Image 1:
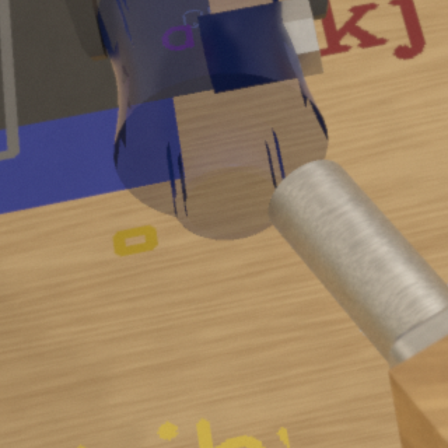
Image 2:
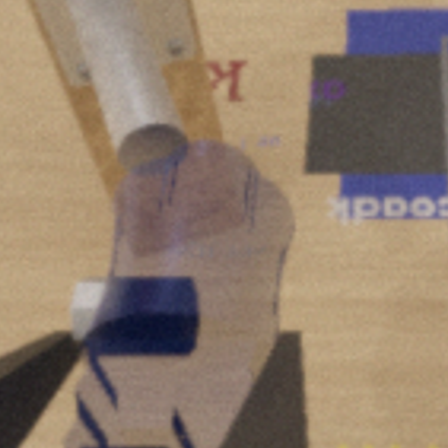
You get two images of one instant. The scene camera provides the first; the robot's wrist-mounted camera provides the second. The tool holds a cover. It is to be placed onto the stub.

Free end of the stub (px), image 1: (307, 195)
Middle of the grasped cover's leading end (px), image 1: (232, 204)
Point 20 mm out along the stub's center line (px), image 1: (245, 123)
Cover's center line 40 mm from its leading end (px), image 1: (203, 39)
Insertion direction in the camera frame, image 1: [0.61, 0.63, -0.49]
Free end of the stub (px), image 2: (153, 150)
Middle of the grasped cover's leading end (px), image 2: (213, 171)
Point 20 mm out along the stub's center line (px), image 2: (178, 220)
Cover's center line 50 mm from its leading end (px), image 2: (180, 385)
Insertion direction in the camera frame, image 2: [-0.38, -0.77, 0.51]
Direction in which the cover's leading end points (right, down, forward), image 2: [0.00, -0.84, 0.54]
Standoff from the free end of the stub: 7.9 mm
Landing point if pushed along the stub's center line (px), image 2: (202, 145)
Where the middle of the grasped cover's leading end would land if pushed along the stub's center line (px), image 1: (256, 233)

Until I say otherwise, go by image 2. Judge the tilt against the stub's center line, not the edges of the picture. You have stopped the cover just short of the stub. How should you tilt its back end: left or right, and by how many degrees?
Right, 22.5°

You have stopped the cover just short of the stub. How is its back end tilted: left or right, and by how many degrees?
Left, 22.5°

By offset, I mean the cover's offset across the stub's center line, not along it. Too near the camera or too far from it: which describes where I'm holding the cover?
Too far from it.

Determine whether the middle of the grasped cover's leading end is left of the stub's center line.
No
